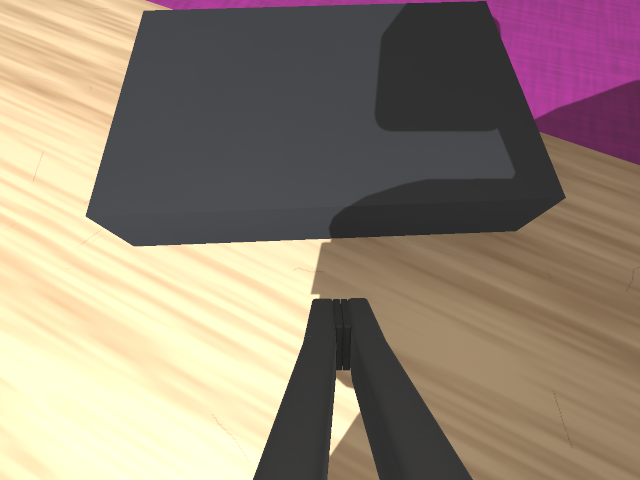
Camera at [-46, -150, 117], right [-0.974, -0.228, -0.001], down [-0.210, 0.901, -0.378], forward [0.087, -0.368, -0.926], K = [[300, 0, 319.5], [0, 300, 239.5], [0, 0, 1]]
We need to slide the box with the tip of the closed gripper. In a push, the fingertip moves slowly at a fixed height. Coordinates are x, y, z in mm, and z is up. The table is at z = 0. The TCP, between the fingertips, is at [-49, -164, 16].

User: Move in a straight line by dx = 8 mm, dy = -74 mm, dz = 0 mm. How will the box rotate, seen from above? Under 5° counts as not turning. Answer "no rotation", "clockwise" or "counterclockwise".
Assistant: counterclockwise

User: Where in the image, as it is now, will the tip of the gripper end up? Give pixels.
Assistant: [356, 140]

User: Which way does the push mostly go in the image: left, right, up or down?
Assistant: up
